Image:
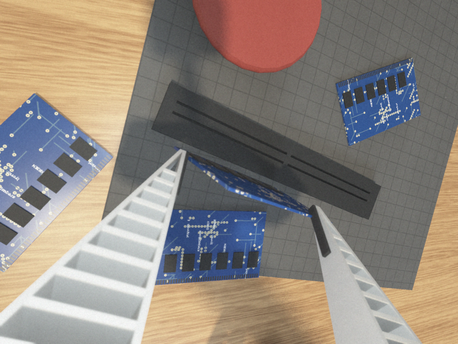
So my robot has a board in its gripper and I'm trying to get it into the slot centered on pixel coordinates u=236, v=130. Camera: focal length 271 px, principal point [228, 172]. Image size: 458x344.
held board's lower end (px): [231, 170]
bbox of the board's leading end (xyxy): [176, 147, 271, 187]
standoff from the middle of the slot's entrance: 16.6 mm
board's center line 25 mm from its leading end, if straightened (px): [245, 174]
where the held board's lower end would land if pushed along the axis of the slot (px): [223, 168]
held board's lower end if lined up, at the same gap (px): [245, 129]
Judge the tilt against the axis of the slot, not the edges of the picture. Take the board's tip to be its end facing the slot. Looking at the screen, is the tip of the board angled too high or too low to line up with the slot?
Too high
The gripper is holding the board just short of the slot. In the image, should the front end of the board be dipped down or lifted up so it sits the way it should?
down
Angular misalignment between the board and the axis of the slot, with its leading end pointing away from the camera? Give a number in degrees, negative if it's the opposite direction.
-16
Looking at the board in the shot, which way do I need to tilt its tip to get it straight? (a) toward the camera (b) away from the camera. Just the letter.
b
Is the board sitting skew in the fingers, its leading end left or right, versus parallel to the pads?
left
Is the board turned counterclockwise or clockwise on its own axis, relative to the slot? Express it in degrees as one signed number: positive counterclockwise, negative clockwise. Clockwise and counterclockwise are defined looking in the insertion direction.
-1
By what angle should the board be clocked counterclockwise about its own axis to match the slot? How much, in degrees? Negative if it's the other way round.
1
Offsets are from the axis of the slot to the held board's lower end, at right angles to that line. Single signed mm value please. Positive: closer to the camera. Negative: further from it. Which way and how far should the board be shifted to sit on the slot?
-7.3
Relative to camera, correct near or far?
Far
